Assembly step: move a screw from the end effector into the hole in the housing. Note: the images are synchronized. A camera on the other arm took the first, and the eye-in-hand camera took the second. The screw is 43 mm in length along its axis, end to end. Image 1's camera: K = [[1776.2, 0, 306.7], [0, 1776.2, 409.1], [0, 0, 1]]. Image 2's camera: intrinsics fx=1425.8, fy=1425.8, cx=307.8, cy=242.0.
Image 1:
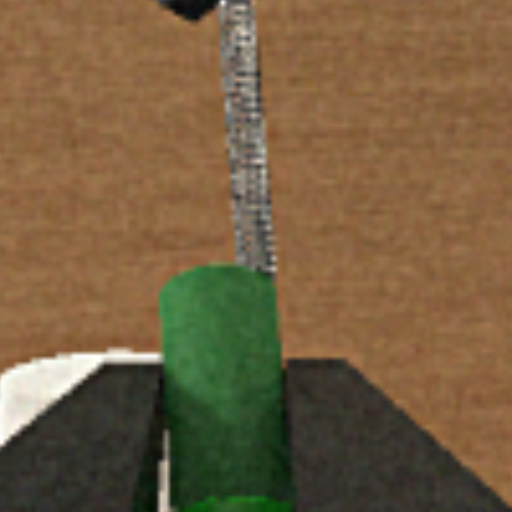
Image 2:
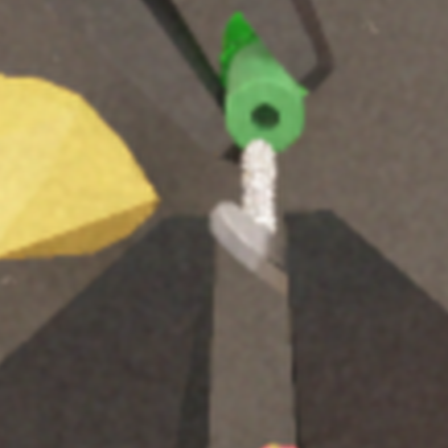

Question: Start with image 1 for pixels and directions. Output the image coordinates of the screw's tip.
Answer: x=257, y=281
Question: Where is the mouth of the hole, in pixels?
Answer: x=217, y=291
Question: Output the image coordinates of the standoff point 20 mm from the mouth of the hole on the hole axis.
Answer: x=205, y=117
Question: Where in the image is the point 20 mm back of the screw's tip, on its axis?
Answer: x=244, y=111
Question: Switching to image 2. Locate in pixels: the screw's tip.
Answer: x=258, y=154
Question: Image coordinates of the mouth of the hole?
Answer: x=264, y=117
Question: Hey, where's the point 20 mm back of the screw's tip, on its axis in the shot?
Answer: x=259, y=199
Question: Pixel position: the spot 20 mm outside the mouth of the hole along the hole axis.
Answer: x=266, y=159
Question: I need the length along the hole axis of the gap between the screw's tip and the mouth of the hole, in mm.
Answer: 2.3
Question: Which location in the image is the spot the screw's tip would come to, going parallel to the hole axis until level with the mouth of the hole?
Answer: x=258, y=149
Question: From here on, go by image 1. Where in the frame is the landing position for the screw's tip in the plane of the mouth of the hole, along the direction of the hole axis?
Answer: x=259, y=301
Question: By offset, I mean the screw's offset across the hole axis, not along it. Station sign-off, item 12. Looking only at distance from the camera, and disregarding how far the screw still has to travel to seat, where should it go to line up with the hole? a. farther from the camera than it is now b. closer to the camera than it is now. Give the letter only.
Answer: b
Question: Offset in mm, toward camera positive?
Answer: -2.7 mm
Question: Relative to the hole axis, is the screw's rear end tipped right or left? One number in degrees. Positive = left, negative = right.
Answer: 0
